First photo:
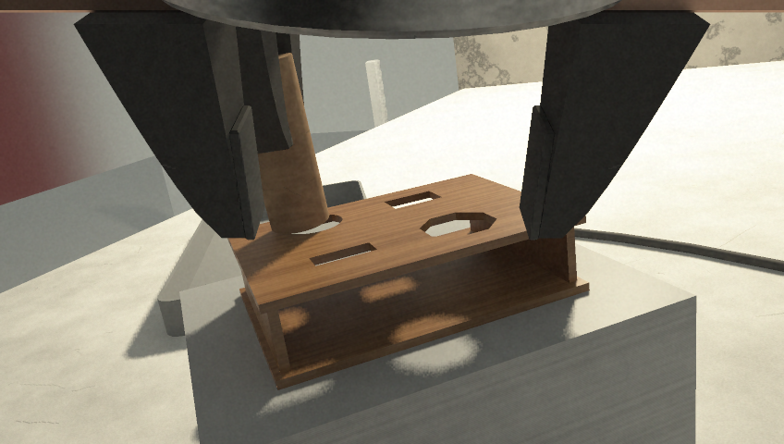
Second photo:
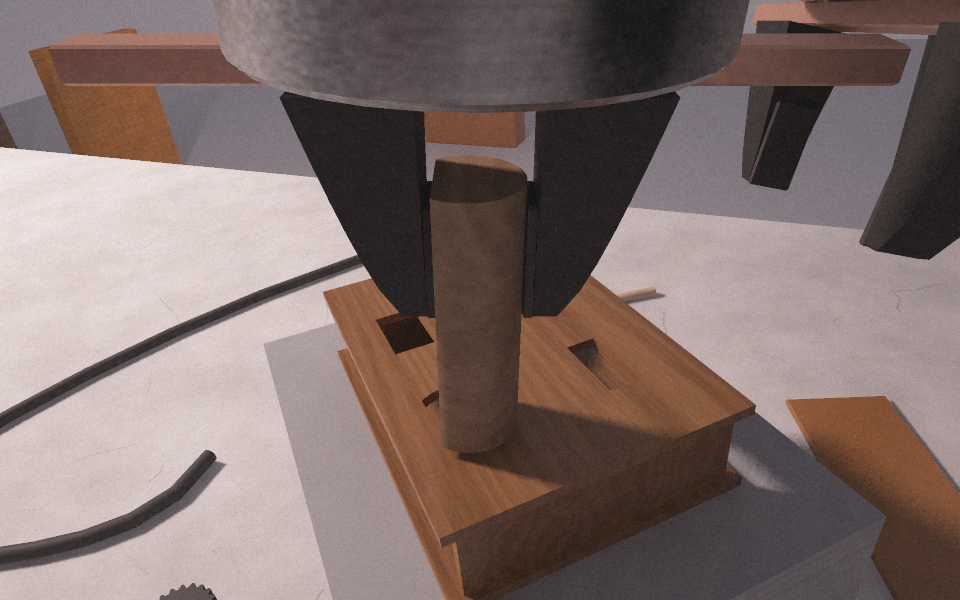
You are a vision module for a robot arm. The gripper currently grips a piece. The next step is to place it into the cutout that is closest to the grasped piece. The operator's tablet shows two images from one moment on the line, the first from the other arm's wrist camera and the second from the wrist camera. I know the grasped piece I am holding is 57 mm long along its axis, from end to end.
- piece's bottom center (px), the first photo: [300, 221]
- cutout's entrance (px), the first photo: [313, 223]
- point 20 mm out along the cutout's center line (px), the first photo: [302, 169]
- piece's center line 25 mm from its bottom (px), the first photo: [283, 154]
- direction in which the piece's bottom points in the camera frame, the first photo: [0.17, 0.91, 0.37]
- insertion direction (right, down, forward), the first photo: [0.14, 0.94, 0.30]
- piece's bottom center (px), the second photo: [470, 417]
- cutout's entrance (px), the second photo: [459, 414]
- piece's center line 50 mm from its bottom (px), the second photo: [467, 213]
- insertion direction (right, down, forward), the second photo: [0.08, 0.84, 0.53]
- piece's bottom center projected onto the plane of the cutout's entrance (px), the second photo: [470, 425]
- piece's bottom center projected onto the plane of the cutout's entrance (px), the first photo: [301, 227]
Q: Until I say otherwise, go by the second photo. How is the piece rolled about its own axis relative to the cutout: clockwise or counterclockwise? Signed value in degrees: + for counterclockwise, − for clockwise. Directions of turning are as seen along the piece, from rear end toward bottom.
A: -24.1
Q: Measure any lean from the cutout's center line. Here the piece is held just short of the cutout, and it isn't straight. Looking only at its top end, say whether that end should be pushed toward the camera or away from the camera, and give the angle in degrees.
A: Away from the camera, 2.2°
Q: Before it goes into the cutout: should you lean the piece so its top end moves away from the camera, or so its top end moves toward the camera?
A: away
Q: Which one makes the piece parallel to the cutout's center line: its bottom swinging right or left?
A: right
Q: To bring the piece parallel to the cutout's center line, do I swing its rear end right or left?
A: left
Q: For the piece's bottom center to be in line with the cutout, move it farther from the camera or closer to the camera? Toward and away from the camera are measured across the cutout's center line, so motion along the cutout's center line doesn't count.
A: farther
